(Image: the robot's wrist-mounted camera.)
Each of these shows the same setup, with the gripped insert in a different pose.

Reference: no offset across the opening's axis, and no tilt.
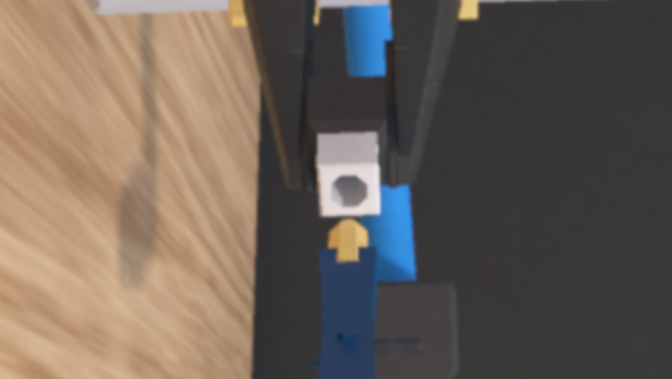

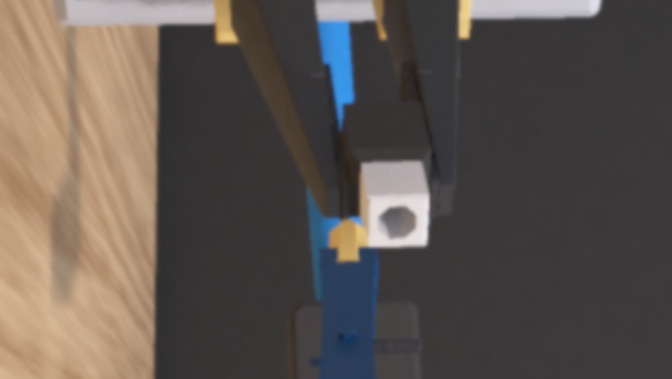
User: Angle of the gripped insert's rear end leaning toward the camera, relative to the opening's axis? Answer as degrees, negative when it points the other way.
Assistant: 1

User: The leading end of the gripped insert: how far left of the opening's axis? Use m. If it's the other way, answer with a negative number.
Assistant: 0.007

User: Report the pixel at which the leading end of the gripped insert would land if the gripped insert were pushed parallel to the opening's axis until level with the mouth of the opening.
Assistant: (348, 227)

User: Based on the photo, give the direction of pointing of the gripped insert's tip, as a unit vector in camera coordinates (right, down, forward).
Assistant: [-0.03, -0.67, 0.74]

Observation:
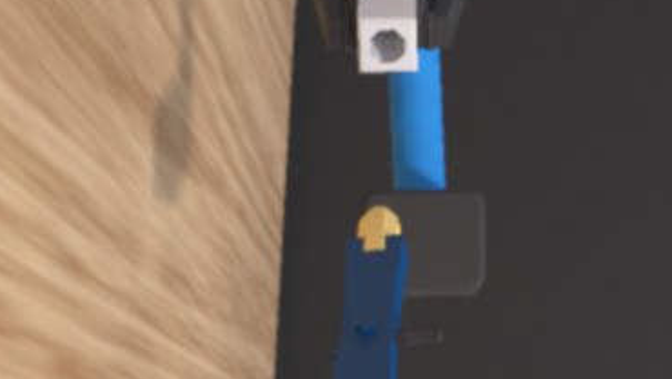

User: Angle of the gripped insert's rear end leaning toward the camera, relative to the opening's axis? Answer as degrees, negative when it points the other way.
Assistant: -1

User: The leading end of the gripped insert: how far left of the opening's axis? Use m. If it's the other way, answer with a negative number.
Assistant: 0.000

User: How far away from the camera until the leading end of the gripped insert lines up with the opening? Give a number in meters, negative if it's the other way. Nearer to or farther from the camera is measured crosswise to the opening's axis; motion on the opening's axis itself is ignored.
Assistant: -0.010

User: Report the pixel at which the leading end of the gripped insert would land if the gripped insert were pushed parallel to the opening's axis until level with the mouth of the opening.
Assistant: (383, 104)

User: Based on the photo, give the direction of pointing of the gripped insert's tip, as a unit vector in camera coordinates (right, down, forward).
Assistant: [0.04, -0.70, 0.71]

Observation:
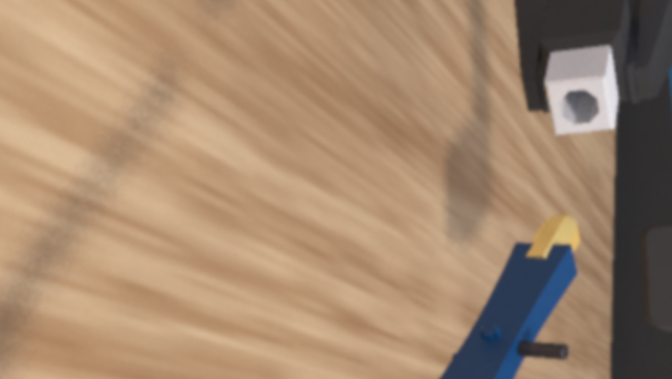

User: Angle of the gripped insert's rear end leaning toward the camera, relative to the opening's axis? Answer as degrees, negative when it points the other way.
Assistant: -3

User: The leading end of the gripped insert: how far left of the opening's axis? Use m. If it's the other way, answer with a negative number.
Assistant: -0.001

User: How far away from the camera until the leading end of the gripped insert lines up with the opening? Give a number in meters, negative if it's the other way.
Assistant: -0.005

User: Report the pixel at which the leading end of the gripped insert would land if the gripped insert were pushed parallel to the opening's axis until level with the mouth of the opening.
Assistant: (579, 140)

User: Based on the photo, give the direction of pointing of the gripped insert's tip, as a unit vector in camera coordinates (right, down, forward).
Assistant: [0.40, -0.67, 0.63]

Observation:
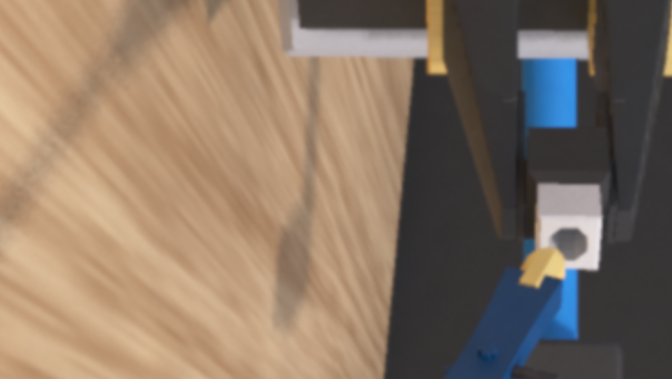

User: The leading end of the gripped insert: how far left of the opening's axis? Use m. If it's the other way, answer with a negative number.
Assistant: 0.002

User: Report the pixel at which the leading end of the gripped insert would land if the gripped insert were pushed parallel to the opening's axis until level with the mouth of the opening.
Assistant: (551, 243)

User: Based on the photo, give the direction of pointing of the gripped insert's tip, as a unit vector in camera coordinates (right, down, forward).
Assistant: [0.38, -0.60, 0.70]

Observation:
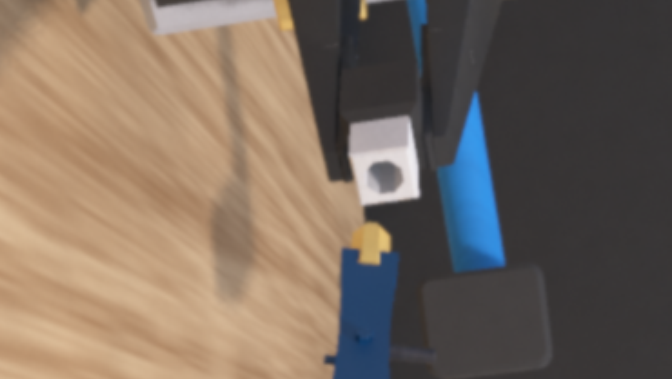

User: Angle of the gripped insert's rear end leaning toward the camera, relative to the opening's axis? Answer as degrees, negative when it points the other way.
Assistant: 0

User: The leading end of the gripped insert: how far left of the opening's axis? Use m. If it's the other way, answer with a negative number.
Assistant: 0.002

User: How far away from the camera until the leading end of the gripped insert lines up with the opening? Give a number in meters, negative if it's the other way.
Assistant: -0.003

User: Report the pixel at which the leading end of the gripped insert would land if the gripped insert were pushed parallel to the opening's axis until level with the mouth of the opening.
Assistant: (372, 192)

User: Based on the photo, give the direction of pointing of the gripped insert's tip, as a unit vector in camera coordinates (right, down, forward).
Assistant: [0.02, -0.67, 0.74]

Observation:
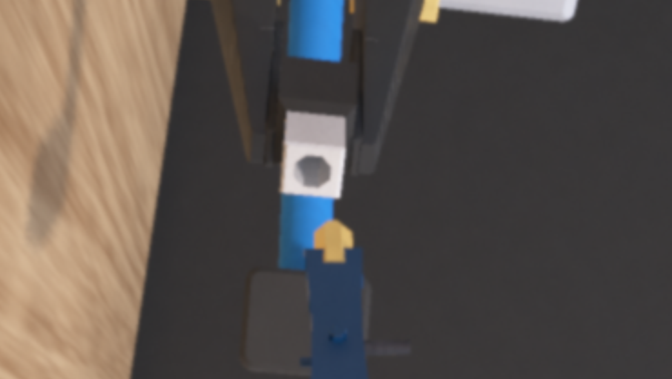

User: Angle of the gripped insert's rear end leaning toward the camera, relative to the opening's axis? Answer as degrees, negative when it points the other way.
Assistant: 0

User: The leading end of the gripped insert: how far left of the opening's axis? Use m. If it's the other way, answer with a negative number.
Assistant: -0.003

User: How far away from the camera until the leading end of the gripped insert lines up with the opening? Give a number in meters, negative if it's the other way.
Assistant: -0.001

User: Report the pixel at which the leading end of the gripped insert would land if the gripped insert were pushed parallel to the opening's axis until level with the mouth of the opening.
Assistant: (333, 179)

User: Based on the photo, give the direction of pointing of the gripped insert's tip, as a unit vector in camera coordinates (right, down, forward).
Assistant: [-0.06, -0.67, 0.74]

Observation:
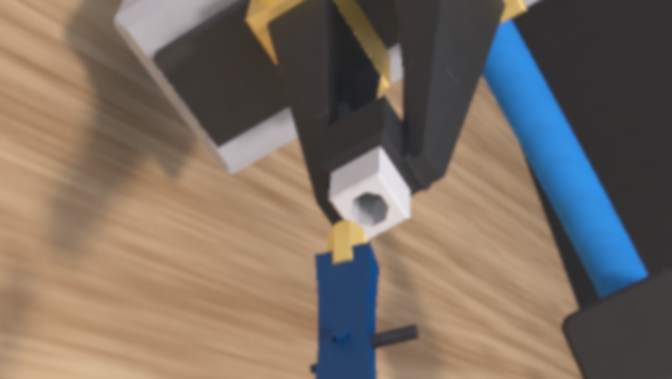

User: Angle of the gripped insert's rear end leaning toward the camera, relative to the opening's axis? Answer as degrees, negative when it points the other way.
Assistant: -6

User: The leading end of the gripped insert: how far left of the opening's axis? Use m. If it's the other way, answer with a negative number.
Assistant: 0.003

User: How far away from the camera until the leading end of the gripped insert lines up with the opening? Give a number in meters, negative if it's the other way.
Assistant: 0.003

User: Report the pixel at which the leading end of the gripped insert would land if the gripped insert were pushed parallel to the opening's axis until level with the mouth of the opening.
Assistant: (350, 191)

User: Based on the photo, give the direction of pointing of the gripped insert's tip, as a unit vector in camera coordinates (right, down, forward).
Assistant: [-0.03, -0.67, 0.74]
